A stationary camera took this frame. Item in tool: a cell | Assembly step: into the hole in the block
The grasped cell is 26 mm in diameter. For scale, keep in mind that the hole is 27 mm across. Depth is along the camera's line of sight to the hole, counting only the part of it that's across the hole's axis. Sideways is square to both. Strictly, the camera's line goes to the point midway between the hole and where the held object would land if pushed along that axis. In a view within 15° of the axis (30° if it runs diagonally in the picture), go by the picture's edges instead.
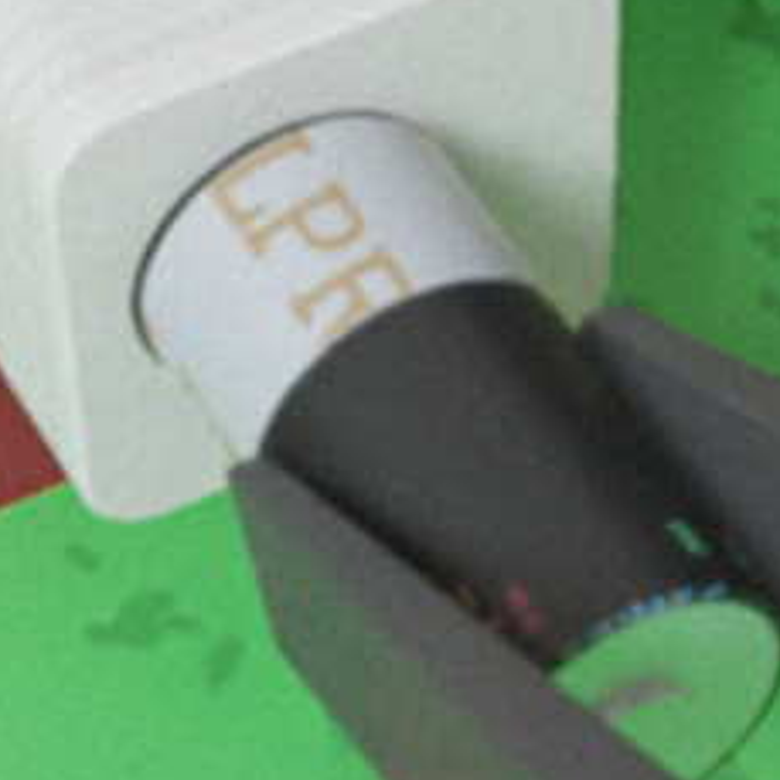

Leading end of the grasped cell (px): x=297, y=249
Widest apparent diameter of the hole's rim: 357 px
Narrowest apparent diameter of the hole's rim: 216 px
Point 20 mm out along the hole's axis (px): x=416, y=426
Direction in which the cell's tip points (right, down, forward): [-0.48, -0.69, 0.54]
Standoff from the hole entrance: 2.1 mm
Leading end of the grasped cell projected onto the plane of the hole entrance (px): x=284, y=230
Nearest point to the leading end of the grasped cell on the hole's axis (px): x=303, y=265

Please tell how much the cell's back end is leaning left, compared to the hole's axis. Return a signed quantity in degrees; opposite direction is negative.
0

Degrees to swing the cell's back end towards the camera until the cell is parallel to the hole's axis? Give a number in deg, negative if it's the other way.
0

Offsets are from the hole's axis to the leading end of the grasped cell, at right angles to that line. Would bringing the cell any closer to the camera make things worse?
Yes
